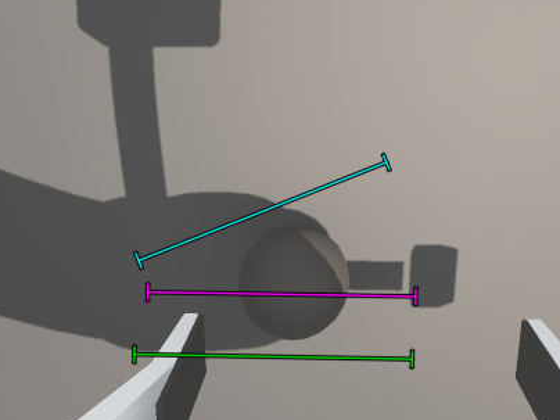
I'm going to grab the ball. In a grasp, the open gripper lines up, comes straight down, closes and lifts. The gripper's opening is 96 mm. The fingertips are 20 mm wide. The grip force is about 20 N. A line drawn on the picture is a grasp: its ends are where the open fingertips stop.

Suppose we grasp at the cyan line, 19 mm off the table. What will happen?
A finger catches its edge, and pushes it aside.
